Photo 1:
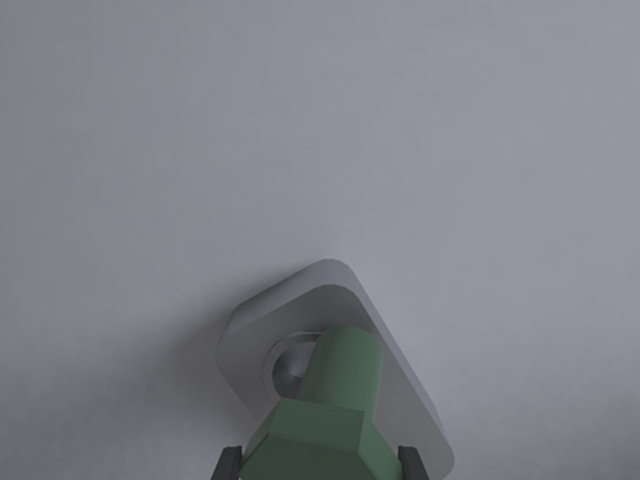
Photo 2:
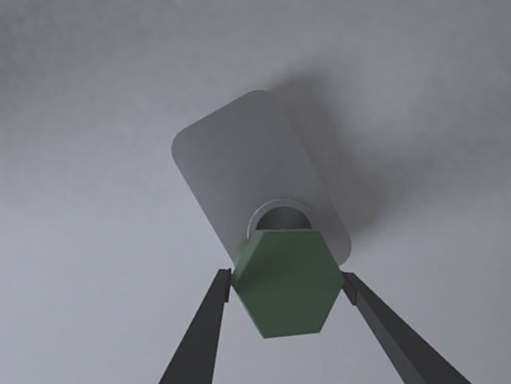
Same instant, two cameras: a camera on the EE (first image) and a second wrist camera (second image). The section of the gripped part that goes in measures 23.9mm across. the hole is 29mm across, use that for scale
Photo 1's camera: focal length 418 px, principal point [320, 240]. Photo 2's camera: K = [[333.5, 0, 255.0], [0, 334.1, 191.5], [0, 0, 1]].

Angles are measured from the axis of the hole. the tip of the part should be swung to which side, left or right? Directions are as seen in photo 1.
left
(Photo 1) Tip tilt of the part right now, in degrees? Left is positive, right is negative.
-14°
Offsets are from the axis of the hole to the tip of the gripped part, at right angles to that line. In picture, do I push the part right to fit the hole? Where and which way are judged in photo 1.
No
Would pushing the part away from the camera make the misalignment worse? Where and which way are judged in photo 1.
No
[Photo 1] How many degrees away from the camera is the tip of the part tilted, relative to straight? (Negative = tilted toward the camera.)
-10°
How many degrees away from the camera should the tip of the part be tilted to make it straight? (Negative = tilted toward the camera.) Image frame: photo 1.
10°
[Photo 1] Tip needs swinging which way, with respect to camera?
Away from the camera.
